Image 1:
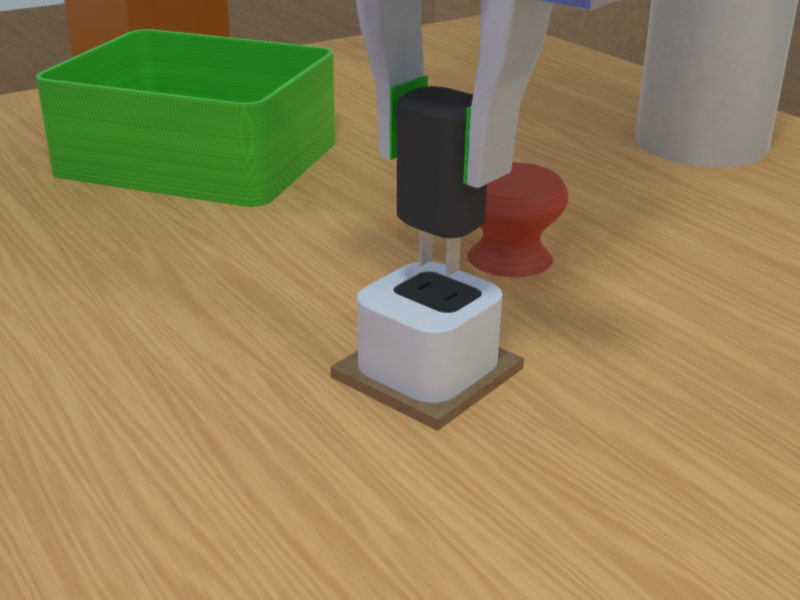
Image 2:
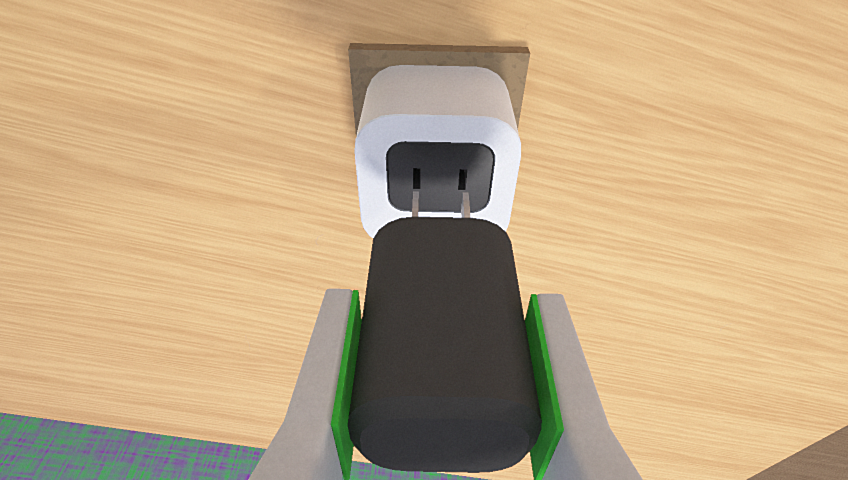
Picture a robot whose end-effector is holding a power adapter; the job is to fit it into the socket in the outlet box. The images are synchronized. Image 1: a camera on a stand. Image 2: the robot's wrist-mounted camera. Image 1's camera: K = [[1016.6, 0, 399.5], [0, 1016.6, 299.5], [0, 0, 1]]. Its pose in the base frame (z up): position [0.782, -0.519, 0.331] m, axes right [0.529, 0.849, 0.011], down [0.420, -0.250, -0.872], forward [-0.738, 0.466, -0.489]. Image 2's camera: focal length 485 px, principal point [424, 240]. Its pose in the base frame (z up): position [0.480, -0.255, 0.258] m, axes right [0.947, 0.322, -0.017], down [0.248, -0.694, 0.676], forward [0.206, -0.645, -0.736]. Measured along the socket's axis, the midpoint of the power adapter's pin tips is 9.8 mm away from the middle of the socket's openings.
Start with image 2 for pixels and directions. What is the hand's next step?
It's lined up and straight, so guide it straight in.
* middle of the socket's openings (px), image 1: [437, 291]
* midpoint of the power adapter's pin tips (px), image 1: [438, 267]
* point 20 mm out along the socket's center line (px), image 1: [439, 243]
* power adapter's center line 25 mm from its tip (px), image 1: [440, 206]
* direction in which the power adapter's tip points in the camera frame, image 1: [-0.01, 0.87, 0.49]
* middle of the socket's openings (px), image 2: [439, 179]
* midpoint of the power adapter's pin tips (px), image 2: [440, 200]
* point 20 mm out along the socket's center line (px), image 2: [440, 226]
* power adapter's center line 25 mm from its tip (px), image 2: [441, 270]
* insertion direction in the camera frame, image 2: [0.02, -0.68, 0.74]
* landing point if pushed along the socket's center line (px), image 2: [440, 178]
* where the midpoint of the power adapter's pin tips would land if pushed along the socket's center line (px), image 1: [438, 291]

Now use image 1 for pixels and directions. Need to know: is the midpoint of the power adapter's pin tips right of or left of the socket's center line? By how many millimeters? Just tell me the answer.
0.2 mm right
